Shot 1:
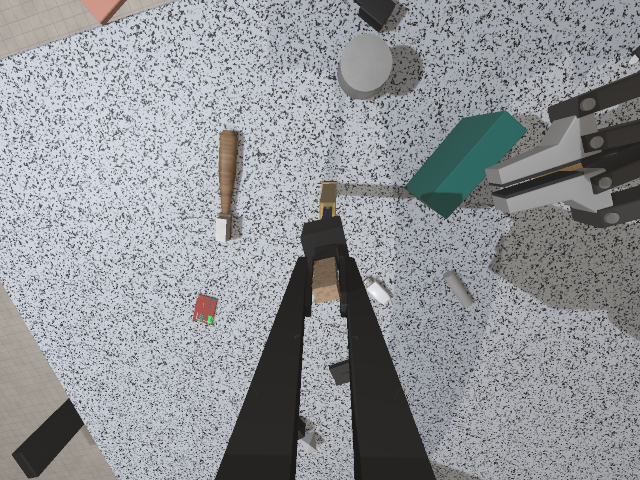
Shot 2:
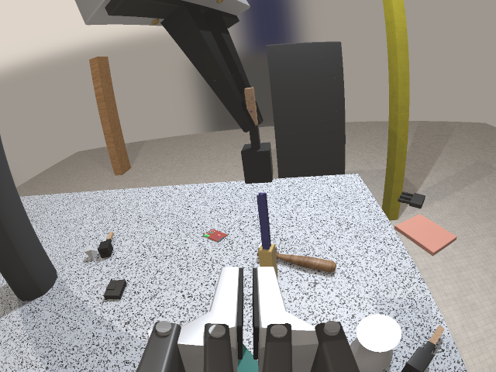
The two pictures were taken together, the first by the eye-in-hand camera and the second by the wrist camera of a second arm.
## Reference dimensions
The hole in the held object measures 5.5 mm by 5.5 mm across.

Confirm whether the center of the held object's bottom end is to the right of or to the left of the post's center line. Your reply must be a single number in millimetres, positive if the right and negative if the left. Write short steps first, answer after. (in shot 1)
Leading end at (325, 236), post at (326, 229)
Gap along the axis ≈ 11.8 mm
Pushed straight on, it lands at (326, 229)
Its miss has a component of 0.2 px to the left
Scale that way ≈ 2.08 px/mm
Offset = 0.2 / 2.08 = 0.1 mm
So: -0.1
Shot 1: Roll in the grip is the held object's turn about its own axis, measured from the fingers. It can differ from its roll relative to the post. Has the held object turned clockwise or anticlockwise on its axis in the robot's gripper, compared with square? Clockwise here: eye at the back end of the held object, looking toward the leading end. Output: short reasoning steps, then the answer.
Across its leading end, its midline runs from (307, 240) to (344, 232)
Square in the fingers, that would run from (307, 236) to (344, 236)
So it's rolled about 14° anticlockwise
So: Anticlockwise
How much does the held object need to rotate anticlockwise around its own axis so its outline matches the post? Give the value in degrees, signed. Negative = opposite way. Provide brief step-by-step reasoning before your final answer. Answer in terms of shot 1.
Across its leading end, its midline runs from (307, 240) to (344, 232)
Matched to the post, that would run from (307, 236) to (344, 236)
So it's rolled about 14° anticlockwise
So: -14
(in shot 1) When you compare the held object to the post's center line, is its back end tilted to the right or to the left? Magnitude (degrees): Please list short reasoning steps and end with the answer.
Leading end at (325, 236)
50 mm back along its center line: (326, 285)
If it were straight, that would be at (322, 284)
The difference has a component of 3.5 px to the right
At about 3.37 px/mm, that's 3.5 / 3.37 = 1.0 mm
Its back end leans asin(1.0 / 50) = 1° that way, so its leading end points to the left
So: Right, 1°
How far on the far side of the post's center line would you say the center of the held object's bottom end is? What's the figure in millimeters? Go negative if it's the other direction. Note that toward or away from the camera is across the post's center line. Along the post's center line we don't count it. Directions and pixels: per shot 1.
0.1
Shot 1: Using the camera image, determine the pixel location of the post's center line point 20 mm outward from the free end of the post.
(325, 242)
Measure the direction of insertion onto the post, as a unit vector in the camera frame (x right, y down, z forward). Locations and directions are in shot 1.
[0.04, -0.30, 0.95]
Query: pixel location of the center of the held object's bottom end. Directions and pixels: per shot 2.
(259, 177)
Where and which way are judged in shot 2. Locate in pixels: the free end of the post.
(261, 194)
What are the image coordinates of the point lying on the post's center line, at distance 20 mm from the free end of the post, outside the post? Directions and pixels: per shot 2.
(258, 165)
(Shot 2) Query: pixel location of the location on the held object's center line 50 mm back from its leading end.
(250, 98)
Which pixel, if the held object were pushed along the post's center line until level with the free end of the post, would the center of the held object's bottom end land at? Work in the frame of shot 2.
(261, 194)
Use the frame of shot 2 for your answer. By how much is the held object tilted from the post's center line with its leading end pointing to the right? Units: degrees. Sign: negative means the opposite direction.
0
